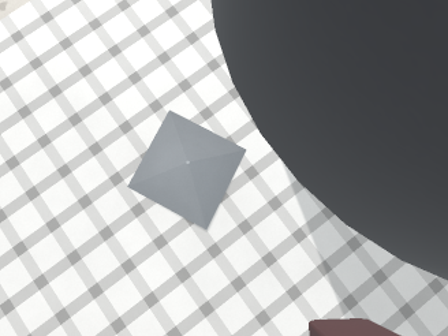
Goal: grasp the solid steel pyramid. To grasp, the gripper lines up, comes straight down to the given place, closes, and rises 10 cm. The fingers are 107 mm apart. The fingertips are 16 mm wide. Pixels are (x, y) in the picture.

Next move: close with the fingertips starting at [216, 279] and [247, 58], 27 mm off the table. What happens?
The fingers miss it, and close on air.
